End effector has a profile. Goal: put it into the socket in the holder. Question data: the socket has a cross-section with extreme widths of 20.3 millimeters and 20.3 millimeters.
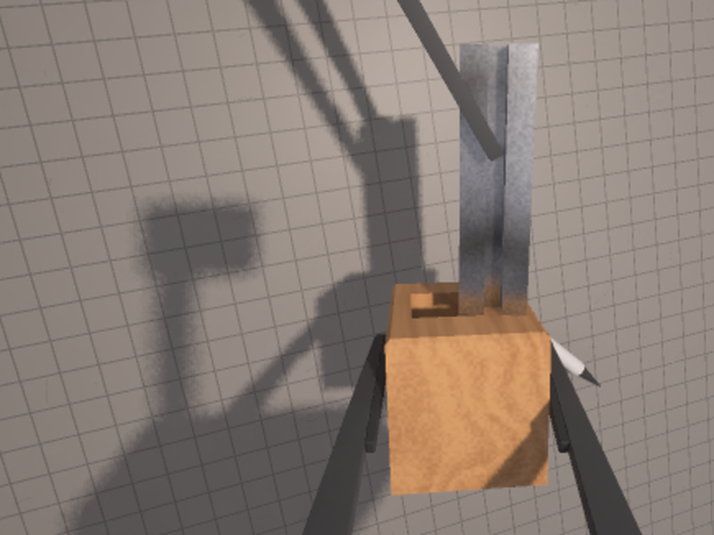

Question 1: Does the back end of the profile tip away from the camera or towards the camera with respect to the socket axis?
towards
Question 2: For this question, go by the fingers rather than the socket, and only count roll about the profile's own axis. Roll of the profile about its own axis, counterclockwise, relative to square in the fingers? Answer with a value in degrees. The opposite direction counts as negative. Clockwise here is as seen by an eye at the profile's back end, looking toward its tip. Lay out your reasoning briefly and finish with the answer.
Across its tip, its midline runs from (459, 299) to (523, 301)
Square in the fingers, that would run from (459, 299) to (523, 301)
So it's rolled about 0°
Answer: 0
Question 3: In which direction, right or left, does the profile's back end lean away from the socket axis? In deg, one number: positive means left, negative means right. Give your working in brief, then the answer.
Tip at (491, 300)
50 mm back along its center line: (494, 141)
If it were straight, that would be at (491, 140)
The difference has a component of 2.5 px right
At about 3.42 px/mm, that's 2.5 / 3.42 = 0.7 mm
Its back end leans asin(0.7 / 50) = 1° that way, so its tip points left
Answer: -1
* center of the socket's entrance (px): (443, 304)
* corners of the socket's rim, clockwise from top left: (411, 294), (470, 291), (479, 315), (410, 318)
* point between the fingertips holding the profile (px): (494, 154)
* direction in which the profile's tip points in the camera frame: [0.01, 0.97, 0.25]
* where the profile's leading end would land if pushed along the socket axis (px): (491, 303)
